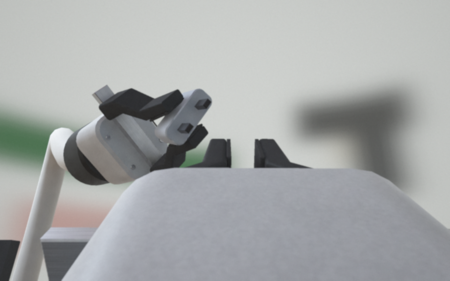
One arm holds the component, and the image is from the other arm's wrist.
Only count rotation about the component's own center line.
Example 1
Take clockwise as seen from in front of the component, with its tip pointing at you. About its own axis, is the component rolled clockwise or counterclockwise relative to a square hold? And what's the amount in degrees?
15° counterclockwise
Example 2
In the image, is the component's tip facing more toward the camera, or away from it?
Toward
